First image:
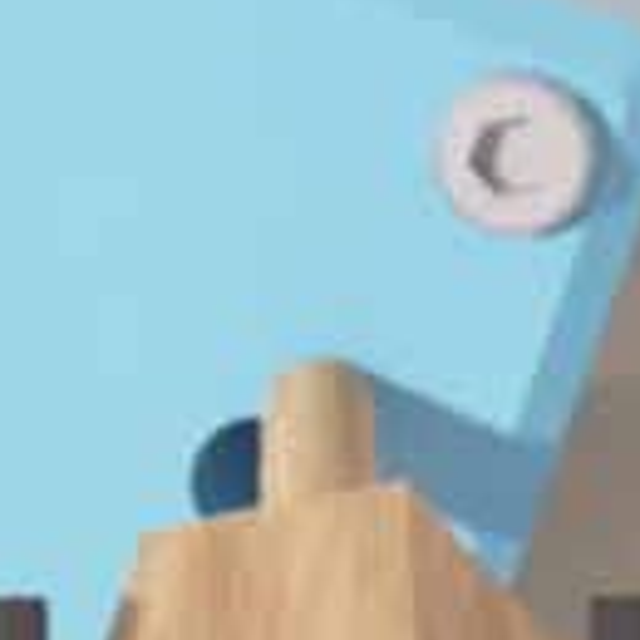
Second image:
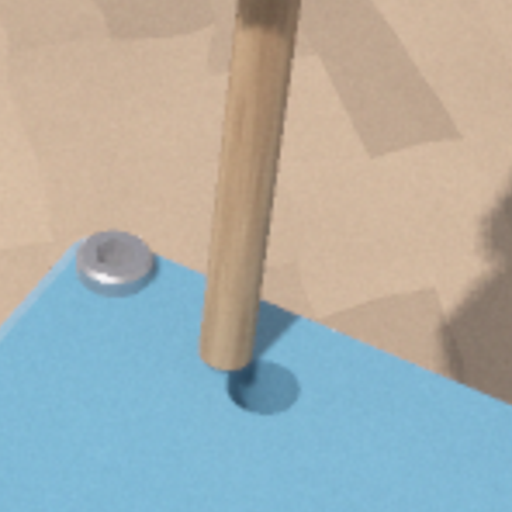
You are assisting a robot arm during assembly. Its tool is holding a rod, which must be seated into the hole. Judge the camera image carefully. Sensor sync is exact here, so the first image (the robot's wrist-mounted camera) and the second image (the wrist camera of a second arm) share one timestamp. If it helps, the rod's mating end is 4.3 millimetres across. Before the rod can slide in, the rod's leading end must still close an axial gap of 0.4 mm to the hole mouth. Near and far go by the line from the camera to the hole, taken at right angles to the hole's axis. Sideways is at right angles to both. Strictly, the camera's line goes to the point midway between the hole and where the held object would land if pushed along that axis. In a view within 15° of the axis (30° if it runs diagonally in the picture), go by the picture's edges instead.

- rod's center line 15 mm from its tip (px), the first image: (318, 522)
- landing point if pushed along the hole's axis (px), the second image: (224, 358)
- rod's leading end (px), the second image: (224, 355)
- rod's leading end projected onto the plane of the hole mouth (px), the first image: (319, 403)

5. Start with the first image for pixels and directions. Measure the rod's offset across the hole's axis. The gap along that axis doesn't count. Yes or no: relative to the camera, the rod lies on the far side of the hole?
No

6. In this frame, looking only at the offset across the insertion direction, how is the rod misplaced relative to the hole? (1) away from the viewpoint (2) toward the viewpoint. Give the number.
2
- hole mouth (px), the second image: (263, 387)

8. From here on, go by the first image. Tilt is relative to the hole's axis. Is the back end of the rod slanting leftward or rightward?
It slants rightward.
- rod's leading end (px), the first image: (318, 406)
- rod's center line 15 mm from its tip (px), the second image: (245, 191)
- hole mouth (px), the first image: (262, 486)

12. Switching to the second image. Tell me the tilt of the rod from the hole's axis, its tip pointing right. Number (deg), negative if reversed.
-0.9
